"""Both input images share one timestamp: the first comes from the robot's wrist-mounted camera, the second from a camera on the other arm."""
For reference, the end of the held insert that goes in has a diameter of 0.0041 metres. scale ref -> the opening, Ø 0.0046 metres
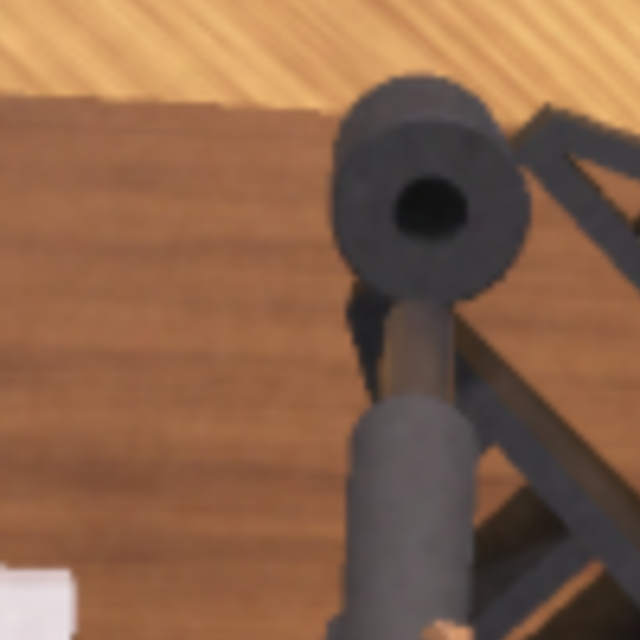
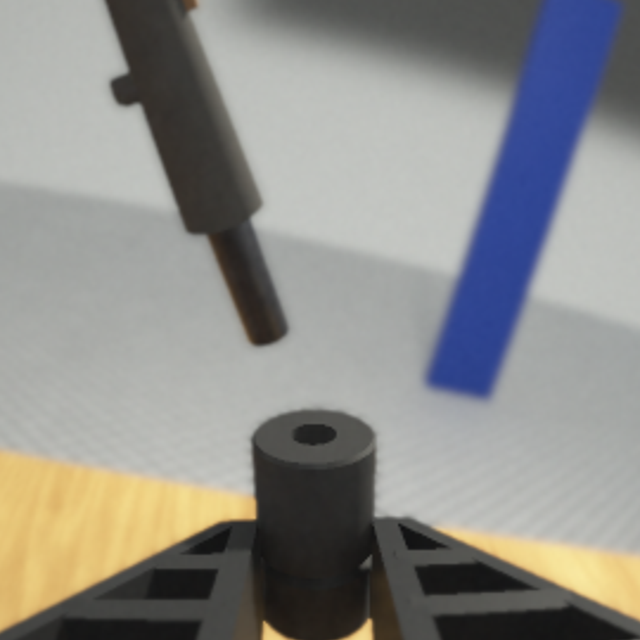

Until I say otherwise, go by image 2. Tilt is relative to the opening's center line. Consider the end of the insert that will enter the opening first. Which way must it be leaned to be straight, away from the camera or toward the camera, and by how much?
Toward the camera, 11°
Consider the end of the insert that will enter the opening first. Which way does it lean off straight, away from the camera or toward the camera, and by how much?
Away from the camera, 11°
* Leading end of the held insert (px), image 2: (269, 334)
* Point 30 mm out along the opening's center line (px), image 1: (454, 321)
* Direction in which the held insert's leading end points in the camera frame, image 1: [0.01, -0.68, 0.73]
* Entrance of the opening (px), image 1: (430, 212)
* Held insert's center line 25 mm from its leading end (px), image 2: (170, 70)
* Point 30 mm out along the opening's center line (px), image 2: (310, 123)
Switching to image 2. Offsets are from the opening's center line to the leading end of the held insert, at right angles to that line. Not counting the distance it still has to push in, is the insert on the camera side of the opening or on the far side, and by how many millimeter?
On the camera side, 2.5 mm.
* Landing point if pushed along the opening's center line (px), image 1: (414, 283)
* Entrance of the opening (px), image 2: (313, 434)
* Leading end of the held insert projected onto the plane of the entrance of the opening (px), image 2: (273, 447)
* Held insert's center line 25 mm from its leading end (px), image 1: (405, 606)
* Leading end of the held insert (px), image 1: (420, 325)
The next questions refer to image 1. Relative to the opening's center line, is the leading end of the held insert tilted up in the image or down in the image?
Up
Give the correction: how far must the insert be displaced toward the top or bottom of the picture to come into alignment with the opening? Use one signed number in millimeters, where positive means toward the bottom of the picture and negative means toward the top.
-4.6 mm
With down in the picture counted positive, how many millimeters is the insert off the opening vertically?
4.6 mm
